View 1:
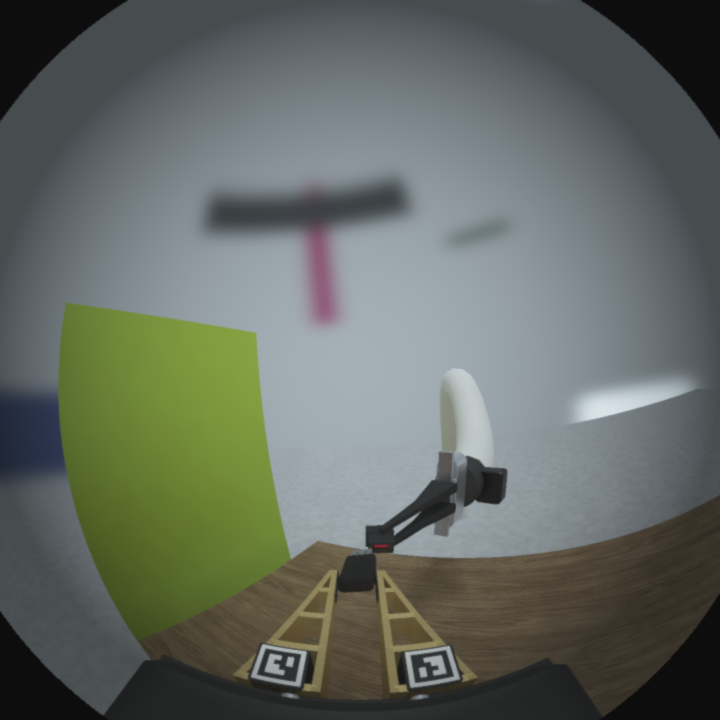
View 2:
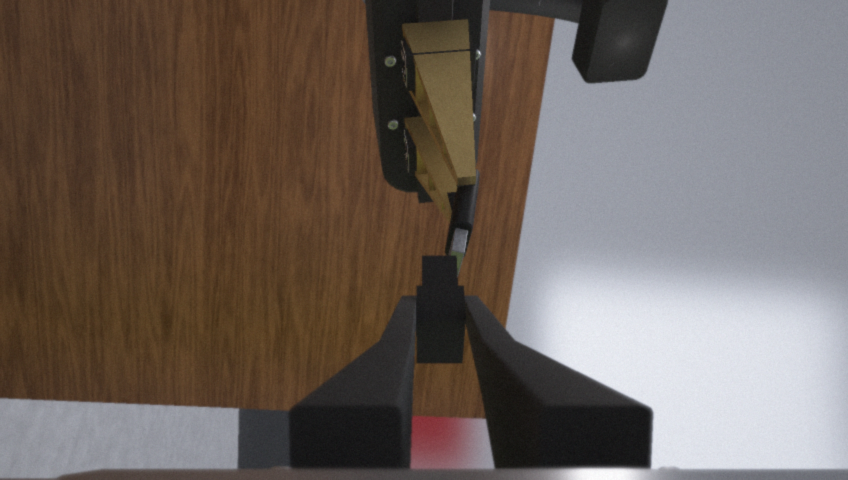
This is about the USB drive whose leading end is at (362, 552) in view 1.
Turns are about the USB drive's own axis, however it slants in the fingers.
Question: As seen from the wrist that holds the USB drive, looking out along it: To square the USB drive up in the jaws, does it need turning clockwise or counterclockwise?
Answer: Clockwise
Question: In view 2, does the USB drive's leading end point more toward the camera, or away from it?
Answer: Toward
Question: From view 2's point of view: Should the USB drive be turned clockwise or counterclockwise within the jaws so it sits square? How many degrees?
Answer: 9° counterclockwise
